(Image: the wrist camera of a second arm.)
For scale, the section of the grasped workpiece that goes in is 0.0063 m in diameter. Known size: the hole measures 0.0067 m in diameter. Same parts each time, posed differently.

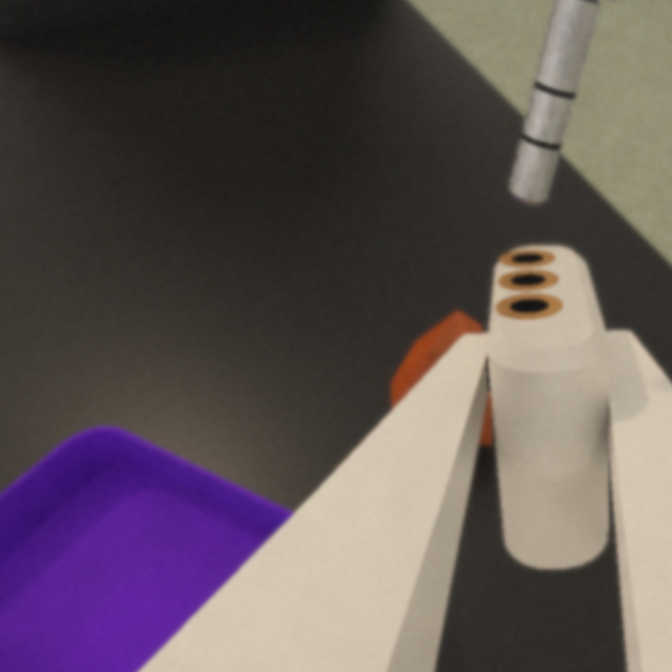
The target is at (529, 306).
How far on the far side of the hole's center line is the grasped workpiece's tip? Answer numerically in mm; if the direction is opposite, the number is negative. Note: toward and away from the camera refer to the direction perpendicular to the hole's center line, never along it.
1.7
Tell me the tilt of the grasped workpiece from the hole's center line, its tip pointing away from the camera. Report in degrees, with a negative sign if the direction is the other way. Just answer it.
5

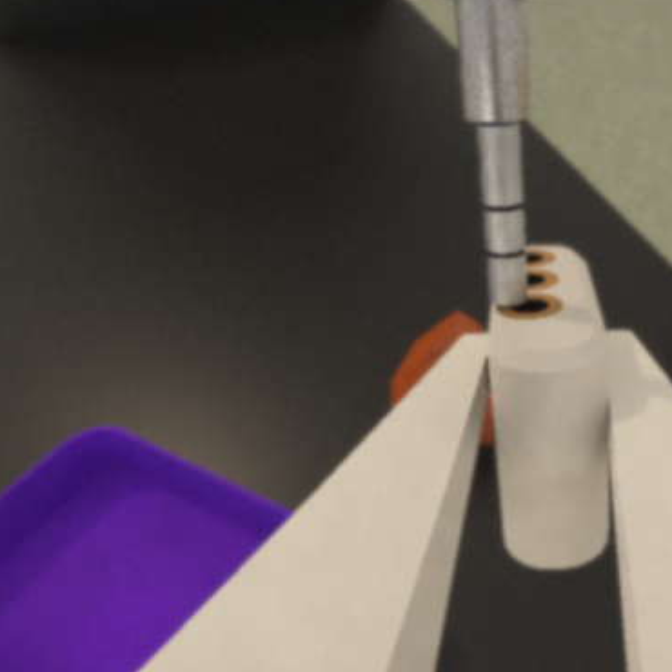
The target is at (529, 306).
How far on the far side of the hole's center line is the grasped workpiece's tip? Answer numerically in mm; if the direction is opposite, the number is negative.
1.2
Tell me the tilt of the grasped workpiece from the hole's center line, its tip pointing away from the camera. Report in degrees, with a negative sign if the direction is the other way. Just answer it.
0

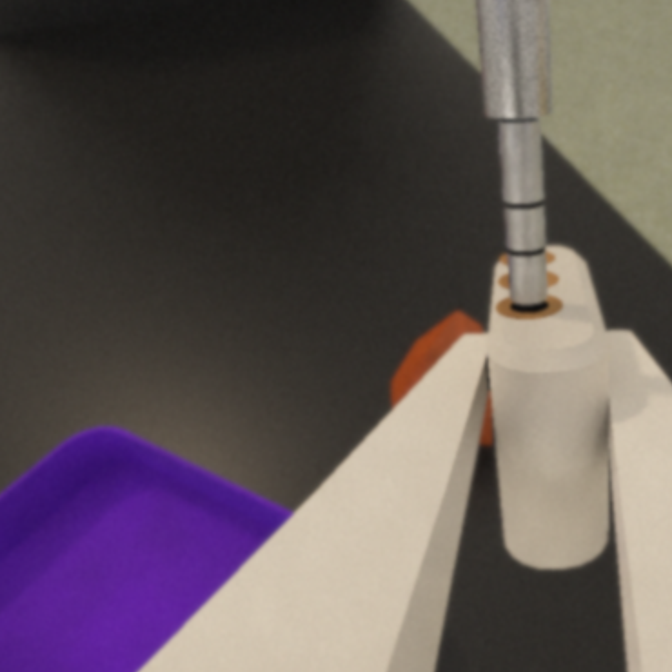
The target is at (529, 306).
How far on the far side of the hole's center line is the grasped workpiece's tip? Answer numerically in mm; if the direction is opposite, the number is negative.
0.0
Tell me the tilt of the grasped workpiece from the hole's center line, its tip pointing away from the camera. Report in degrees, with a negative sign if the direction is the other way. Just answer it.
0

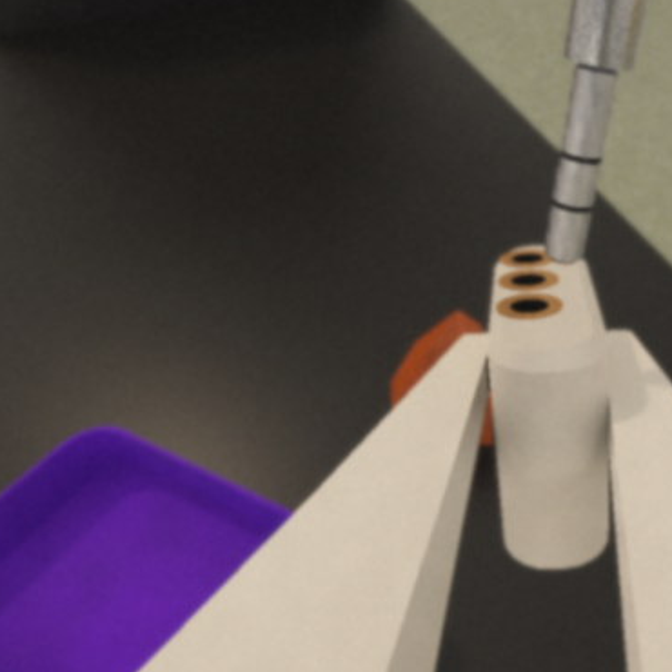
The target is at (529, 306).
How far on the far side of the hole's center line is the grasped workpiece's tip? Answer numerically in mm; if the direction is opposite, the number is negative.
0.6
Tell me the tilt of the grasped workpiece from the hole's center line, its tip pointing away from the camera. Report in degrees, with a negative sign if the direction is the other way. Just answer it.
3

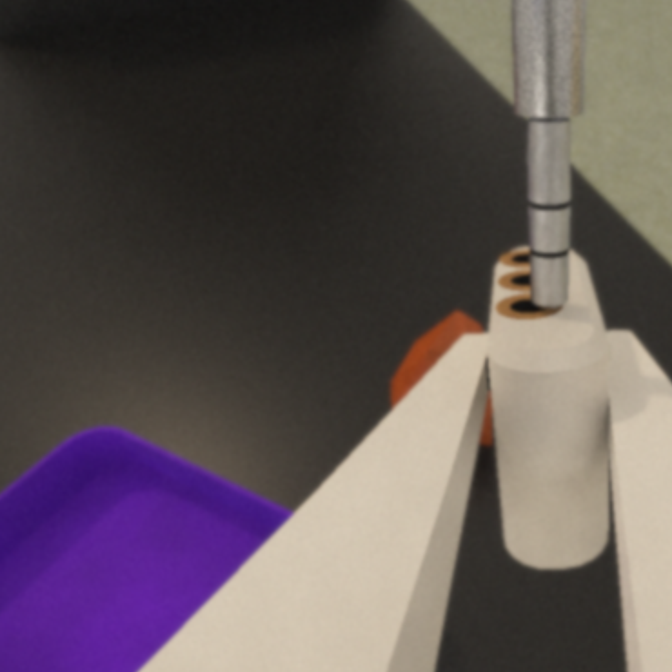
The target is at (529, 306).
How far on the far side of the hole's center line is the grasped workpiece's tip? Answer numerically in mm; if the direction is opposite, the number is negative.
-1.9
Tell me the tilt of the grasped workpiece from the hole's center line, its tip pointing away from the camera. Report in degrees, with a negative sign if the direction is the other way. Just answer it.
1

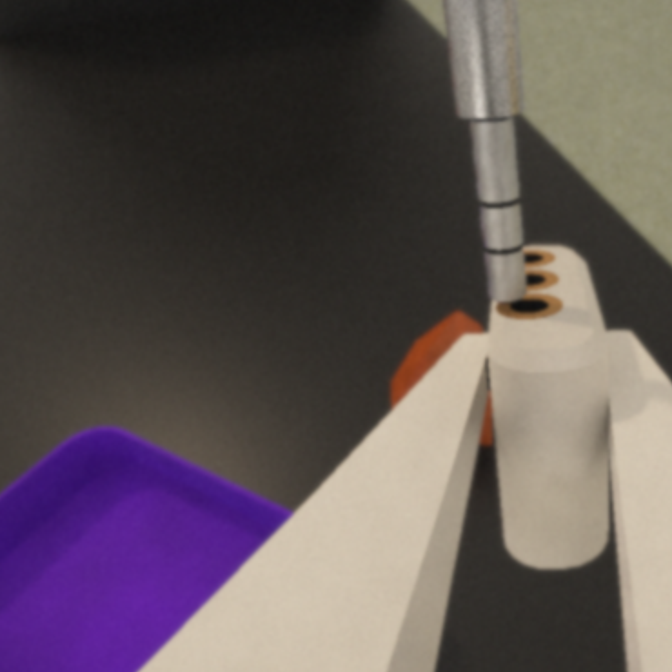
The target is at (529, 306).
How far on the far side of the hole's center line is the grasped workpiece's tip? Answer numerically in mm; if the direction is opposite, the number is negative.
1.0
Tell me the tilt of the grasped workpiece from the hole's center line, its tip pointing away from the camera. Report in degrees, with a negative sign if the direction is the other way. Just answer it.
2

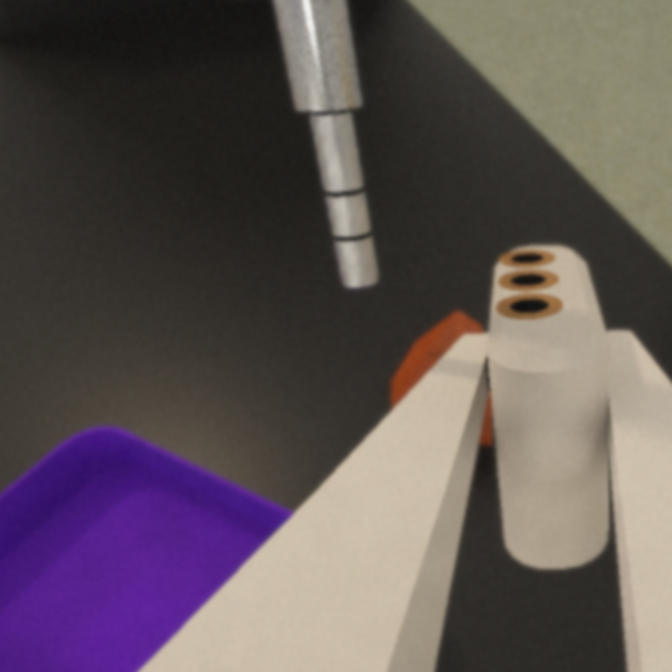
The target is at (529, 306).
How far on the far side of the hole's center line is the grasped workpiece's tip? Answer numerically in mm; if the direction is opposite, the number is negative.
13.5
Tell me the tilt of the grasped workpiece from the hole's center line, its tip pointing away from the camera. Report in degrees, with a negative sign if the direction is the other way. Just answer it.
0

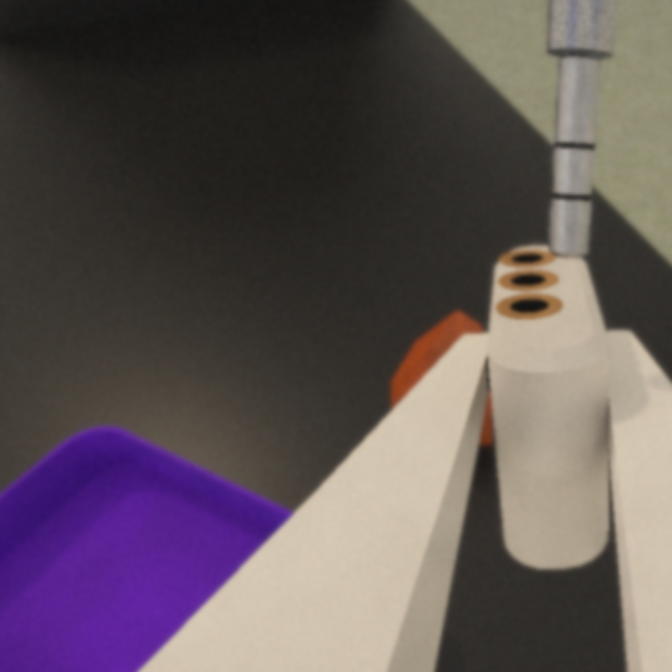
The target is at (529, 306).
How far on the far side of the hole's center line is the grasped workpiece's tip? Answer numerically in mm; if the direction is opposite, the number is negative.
-1.4
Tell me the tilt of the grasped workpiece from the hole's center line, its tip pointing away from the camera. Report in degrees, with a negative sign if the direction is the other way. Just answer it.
-10
